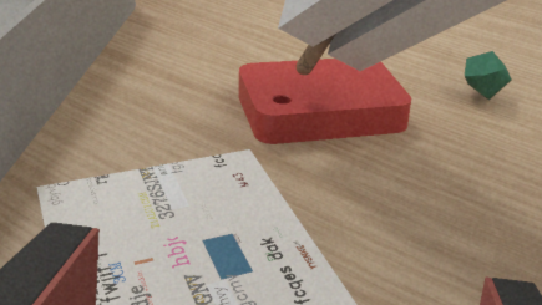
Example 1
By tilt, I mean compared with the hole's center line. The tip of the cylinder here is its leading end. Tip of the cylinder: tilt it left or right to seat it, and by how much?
Right by 28°
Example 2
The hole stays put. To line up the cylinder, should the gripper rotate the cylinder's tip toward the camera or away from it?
Rotate the tip 9° away from the camera.
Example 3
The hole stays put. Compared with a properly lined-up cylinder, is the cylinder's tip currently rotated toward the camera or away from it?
The tip is rotated 9° toward the camera.
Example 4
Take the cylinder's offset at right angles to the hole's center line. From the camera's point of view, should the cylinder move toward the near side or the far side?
Toward the near side.
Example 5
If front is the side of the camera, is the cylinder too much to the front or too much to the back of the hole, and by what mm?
Too much to the back, 1.2 mm.
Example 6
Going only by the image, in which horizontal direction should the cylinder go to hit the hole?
Leftward
